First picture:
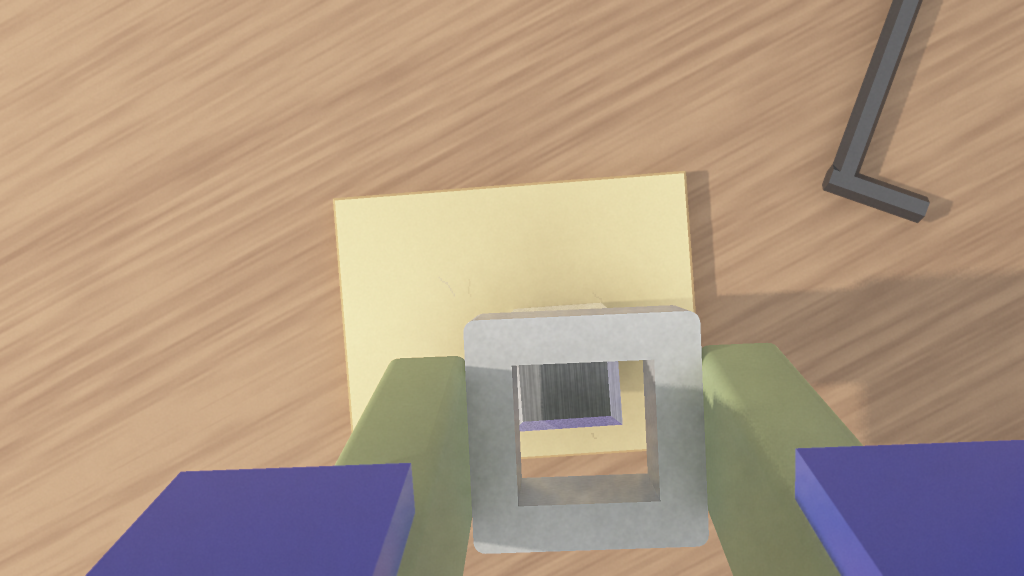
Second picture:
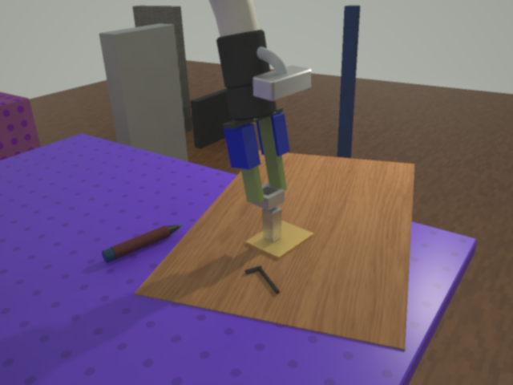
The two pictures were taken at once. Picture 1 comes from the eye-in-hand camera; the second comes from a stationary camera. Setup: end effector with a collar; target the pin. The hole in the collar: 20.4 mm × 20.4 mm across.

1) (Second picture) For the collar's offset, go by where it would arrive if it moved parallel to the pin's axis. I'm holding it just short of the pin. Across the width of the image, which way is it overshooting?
To the left.
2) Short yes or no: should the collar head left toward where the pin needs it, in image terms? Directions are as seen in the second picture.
No
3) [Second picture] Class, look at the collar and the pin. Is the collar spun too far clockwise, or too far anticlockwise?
clockwise
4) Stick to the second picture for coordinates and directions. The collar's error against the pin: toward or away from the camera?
Away
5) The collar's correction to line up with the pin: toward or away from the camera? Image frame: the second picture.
Toward
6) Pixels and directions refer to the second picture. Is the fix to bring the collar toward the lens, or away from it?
Toward the lens, 1.8 mm.
